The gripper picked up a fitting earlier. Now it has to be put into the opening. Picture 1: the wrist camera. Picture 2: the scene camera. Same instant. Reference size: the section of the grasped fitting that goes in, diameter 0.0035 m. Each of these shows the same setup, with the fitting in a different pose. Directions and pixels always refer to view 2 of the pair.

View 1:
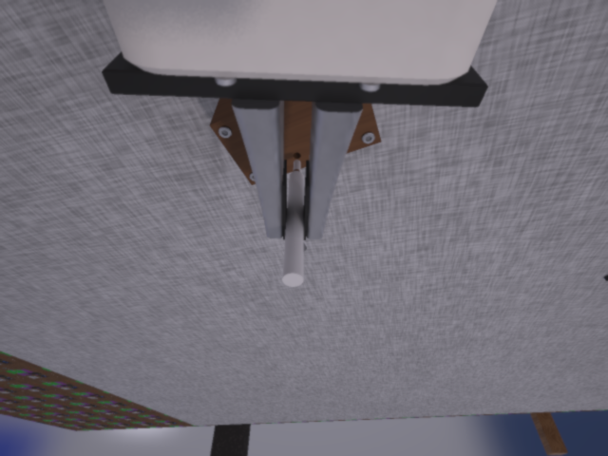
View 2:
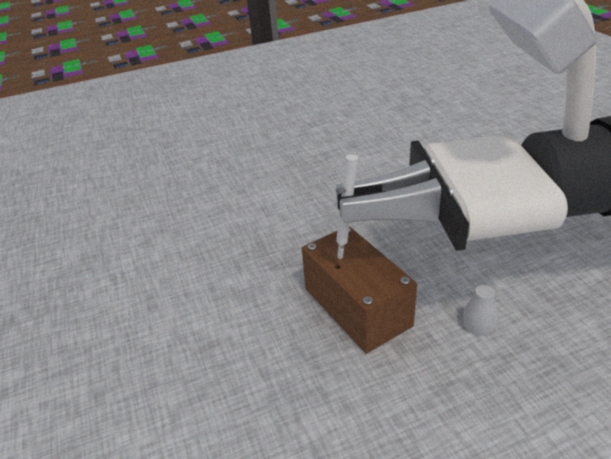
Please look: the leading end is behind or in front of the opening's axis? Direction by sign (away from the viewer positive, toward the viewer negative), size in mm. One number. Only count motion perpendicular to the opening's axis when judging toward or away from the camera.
0.2
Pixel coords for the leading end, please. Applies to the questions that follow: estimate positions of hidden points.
(340, 257)

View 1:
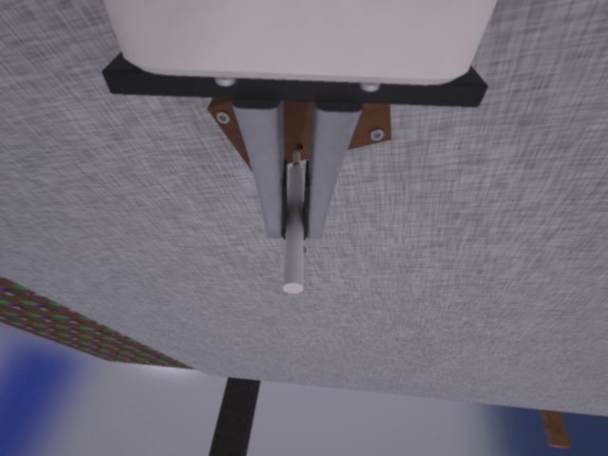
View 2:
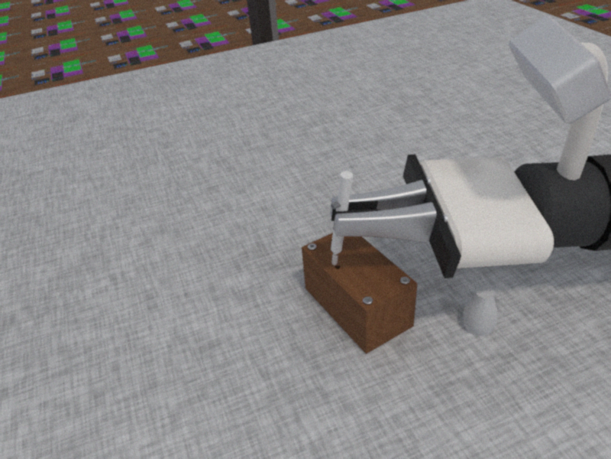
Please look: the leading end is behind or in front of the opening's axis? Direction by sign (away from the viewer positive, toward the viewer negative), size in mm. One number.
0.5
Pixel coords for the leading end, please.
(334, 263)
